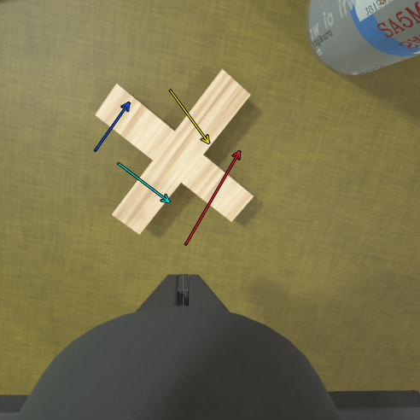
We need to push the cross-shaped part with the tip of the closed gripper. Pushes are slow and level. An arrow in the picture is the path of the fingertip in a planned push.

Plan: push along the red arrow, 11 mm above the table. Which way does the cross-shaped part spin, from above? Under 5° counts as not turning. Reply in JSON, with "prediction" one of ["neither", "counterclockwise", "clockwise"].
{"prediction": "counterclockwise"}
